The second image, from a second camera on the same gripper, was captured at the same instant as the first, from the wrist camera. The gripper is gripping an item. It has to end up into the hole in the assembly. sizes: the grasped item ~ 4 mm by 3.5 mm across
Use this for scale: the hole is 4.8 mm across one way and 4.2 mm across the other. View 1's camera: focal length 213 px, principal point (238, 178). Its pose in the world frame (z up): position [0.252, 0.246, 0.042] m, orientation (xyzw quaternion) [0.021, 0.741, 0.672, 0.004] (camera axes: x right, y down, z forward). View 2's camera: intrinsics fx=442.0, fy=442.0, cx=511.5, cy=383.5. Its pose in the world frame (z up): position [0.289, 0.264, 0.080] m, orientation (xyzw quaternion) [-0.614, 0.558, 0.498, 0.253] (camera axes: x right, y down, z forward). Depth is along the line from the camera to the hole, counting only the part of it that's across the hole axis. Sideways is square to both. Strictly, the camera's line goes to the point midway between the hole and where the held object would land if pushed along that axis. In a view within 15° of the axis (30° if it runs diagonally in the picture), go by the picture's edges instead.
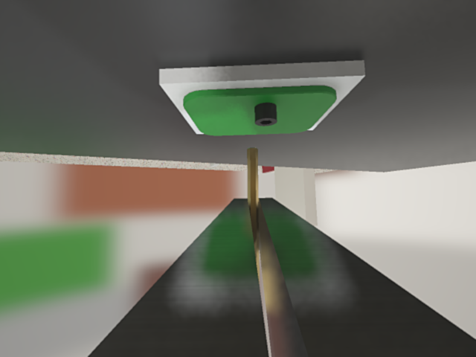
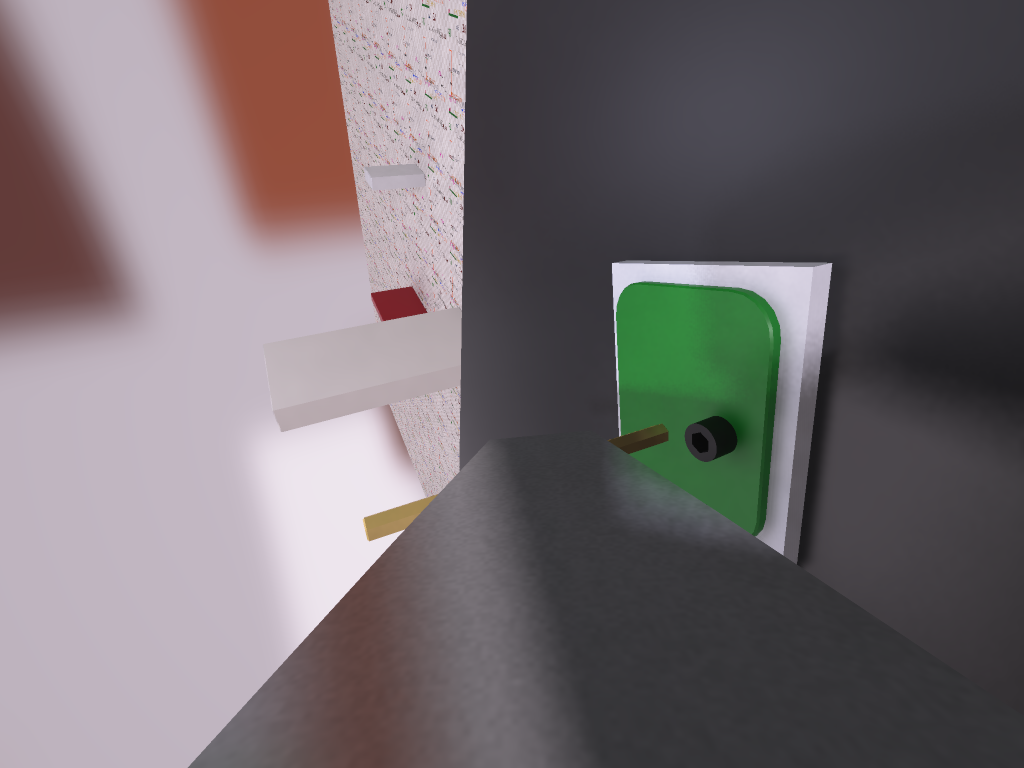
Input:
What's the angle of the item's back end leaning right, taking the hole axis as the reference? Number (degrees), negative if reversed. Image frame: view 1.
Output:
-1
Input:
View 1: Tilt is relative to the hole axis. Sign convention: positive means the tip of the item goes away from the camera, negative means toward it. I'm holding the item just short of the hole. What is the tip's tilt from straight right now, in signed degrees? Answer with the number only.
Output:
-2
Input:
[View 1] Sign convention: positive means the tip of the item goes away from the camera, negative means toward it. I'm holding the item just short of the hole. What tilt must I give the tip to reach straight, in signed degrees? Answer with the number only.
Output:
2
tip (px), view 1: (252, 148)
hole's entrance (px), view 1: (265, 122)
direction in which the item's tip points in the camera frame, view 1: [-0.01, -1.00, 0.06]
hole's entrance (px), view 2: (700, 442)
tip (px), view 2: (663, 432)
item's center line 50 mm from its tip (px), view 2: (408, 515)
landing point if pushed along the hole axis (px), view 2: (699, 418)
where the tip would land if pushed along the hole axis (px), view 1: (251, 123)
